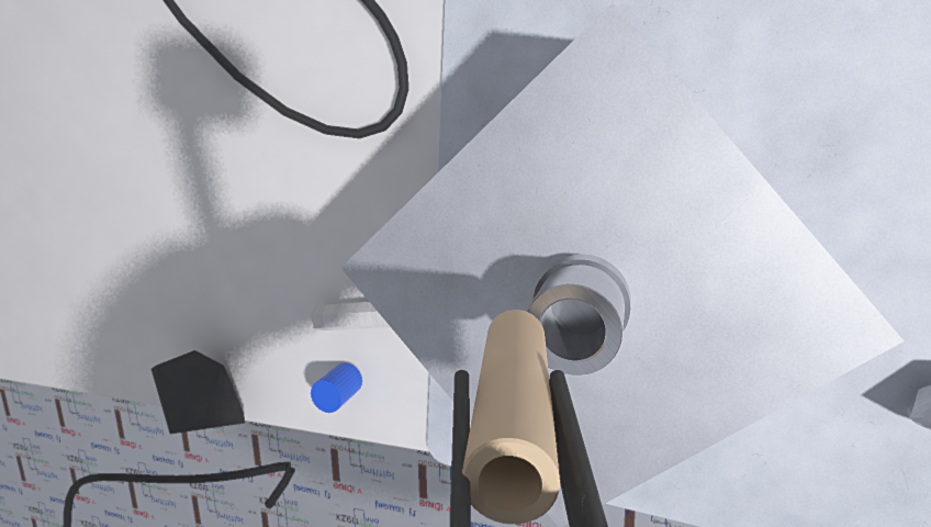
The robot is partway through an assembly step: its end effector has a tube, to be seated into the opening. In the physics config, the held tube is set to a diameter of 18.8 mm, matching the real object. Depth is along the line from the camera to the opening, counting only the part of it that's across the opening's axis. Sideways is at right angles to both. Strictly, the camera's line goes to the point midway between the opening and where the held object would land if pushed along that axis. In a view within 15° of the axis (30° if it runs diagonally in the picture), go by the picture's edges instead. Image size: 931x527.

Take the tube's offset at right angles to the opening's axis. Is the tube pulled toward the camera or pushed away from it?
pushed
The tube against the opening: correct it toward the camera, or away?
toward the camera
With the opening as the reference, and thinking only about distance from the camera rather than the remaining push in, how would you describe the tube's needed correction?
Closer to the camera
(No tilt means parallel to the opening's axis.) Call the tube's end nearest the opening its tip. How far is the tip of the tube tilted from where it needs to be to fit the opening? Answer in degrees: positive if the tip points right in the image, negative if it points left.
-10°
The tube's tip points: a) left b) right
a
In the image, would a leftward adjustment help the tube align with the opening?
No
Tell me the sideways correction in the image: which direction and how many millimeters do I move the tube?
Right, 15.5 mm
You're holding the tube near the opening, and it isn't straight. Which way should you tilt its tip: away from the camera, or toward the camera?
toward
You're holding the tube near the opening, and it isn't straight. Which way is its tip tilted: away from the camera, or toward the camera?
away
